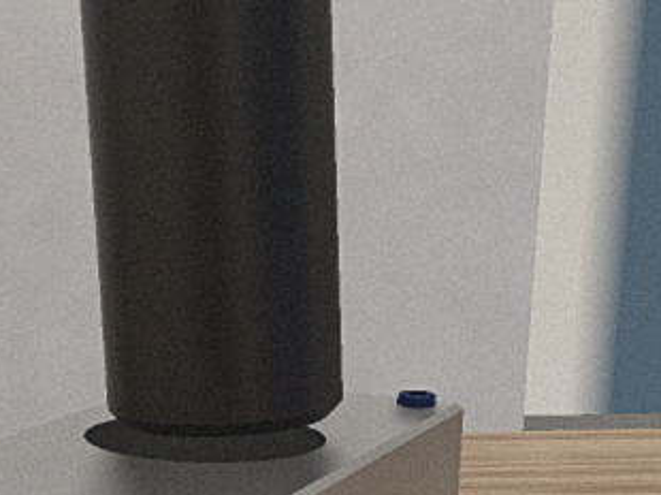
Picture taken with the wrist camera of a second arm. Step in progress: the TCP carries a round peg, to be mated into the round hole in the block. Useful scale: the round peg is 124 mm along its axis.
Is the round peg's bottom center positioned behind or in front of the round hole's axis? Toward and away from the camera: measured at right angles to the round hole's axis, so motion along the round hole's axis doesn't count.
Behind
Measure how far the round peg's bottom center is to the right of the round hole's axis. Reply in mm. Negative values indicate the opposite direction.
2.7
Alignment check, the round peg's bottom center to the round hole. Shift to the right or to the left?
Left
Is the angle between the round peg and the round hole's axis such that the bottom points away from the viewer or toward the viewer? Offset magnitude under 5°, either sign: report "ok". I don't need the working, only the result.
ok
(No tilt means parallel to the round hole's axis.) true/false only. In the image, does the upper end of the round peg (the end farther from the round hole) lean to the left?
true
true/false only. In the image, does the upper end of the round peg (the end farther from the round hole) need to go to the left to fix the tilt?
false
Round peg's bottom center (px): [226, 417]
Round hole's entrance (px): [205, 436]
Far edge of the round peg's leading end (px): [226, 399]
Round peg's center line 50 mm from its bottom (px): [206, 20]
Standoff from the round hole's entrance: 1.6 mm
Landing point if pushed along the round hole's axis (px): [225, 428]
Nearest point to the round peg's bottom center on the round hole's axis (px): [205, 424]
